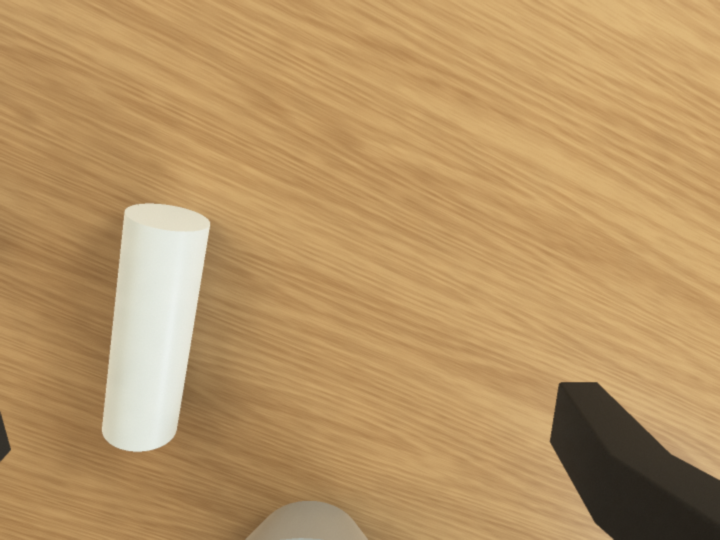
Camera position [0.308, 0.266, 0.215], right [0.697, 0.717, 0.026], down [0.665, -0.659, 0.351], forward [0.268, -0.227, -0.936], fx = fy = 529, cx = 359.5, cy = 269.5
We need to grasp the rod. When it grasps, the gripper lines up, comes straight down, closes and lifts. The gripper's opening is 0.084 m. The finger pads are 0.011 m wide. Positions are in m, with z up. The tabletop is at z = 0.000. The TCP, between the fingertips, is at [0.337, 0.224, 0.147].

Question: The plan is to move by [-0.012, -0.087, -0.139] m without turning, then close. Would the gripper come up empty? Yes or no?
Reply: No

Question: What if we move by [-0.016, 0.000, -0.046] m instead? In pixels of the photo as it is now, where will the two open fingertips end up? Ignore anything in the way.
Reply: [65, 252] and [438, 250]

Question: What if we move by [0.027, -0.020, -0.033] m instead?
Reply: [143, 451] and [504, 446]

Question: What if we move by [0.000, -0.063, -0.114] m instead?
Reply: [90, 334] and [312, 332]
